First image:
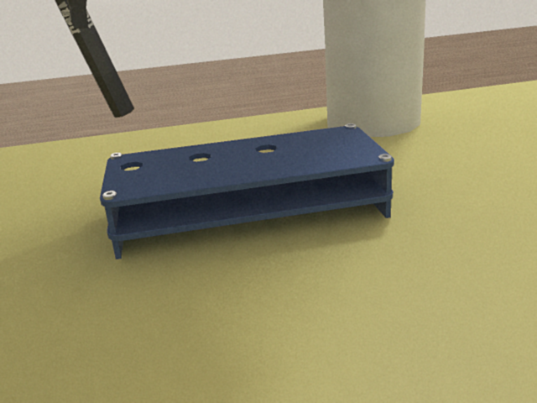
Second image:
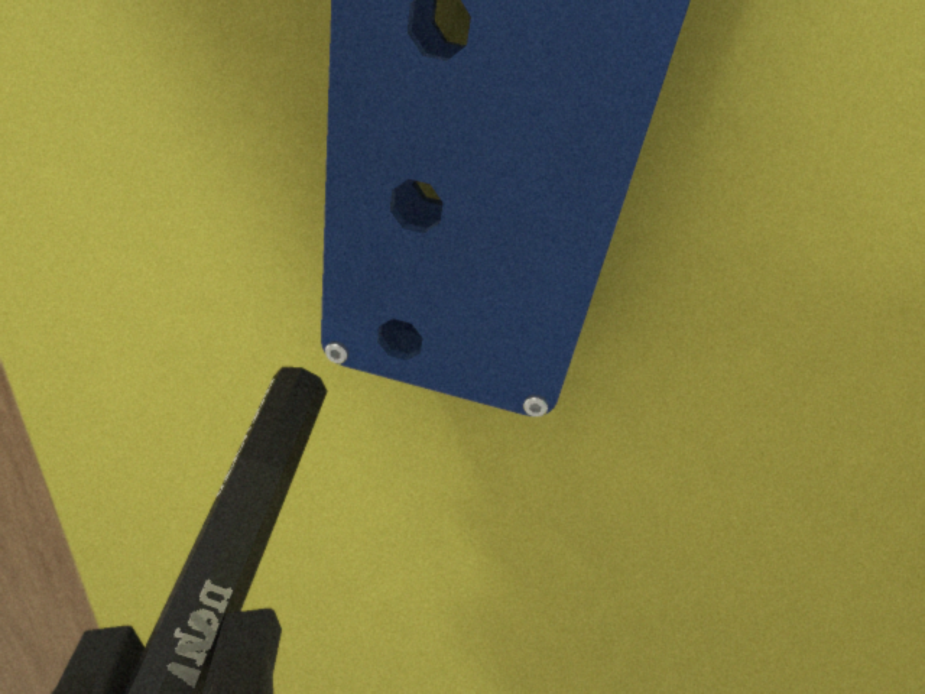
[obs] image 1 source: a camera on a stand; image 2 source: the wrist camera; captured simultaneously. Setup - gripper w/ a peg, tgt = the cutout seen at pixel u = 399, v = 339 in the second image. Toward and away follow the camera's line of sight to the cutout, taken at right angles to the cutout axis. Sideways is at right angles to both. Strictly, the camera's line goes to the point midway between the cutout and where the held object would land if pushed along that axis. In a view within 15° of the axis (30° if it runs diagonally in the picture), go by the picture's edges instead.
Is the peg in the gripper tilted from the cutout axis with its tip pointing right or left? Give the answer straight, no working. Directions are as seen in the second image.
left
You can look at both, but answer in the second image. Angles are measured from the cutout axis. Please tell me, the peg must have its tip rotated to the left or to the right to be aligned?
To the right.
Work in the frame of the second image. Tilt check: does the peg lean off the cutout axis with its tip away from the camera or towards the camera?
towards
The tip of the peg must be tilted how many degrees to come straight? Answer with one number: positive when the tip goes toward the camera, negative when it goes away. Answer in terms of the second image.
-12°
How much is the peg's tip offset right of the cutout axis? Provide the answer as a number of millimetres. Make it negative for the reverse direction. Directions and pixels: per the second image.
-15
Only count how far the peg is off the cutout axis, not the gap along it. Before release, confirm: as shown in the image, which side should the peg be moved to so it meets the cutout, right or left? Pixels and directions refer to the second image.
Right
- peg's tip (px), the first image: (124,112)
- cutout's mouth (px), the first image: (131,166)
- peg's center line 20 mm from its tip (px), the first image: (108,80)
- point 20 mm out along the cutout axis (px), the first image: (125,132)
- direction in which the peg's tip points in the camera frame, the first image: [0.30, 0.80, 0.52]
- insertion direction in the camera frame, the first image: [0.07, 0.90, 0.43]
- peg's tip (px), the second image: (301,382)
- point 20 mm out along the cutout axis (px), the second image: (375,382)
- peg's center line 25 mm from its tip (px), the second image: (261,473)
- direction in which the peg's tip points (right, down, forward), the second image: [0.17, -0.75, 0.64]
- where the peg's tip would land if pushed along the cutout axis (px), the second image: (342,325)
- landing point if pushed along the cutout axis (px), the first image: (132,156)
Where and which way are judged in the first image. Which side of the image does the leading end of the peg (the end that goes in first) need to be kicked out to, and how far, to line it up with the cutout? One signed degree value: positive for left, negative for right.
15°
